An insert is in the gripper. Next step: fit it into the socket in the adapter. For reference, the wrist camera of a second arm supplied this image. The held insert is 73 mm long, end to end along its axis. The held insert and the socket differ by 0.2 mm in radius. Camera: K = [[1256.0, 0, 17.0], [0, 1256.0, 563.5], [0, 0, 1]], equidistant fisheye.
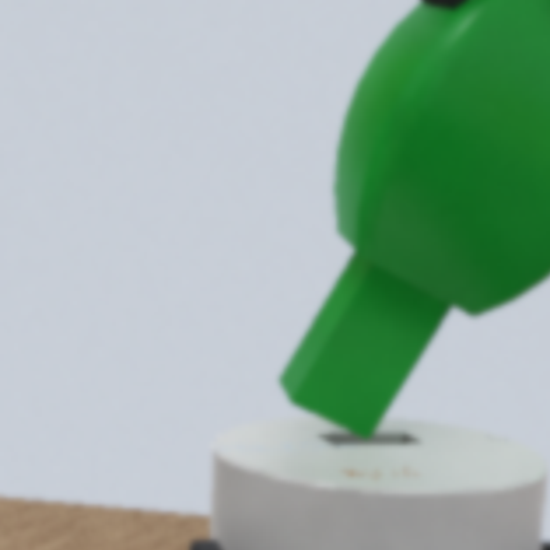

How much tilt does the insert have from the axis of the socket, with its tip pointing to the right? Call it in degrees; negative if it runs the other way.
-28.4

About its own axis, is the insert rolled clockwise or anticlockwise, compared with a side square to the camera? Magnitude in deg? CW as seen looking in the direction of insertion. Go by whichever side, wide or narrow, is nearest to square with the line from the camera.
Anticlockwise, 25.7 deg

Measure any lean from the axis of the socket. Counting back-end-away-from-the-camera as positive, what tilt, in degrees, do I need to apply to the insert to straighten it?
5.5 degrees

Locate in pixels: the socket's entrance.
x=369, y=438

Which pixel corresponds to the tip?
x=322, y=411

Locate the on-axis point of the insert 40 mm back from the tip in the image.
x=501, y=111

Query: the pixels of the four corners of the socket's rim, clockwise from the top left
x=314, y=433, x=402, y=431, x=425, y=443, x=334, y=445

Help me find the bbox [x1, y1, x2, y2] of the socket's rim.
[314, 431, 425, 445]

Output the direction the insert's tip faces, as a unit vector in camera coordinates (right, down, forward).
[-0.42, 0.78, 0.46]

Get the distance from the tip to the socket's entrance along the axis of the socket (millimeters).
3 mm

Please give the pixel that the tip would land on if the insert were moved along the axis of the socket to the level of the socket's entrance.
x=321, y=437

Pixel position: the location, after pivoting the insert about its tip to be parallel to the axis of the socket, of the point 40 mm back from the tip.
x=329, y=61
